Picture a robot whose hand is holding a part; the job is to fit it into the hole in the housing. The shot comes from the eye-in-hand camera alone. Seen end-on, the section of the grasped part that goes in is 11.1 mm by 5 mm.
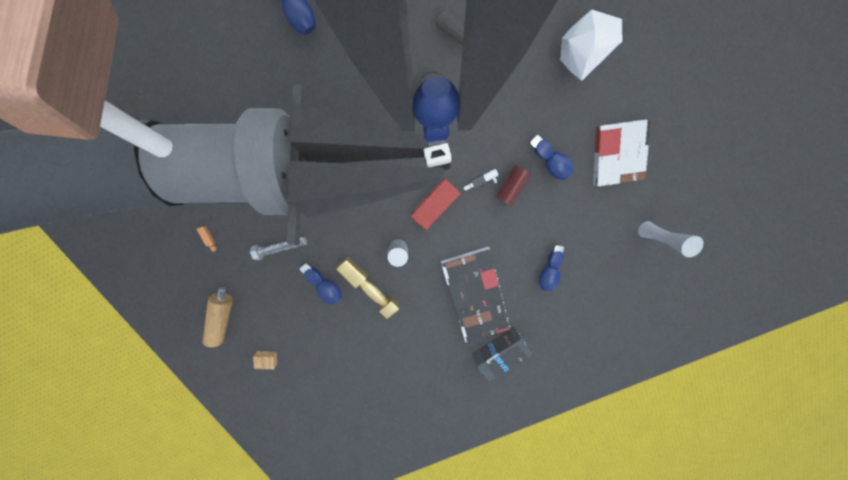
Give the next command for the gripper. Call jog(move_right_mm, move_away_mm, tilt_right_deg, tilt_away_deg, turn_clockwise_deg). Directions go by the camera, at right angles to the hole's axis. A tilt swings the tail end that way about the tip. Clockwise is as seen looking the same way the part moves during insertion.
jog(0.9, 2.4, -1, 0, -7)
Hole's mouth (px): [437, 153]
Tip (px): [436, 142]
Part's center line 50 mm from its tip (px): [436, 99]
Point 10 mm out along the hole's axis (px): [437, 147]
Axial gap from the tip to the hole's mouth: 24.5 mm
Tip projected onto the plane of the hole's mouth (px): [436, 156]
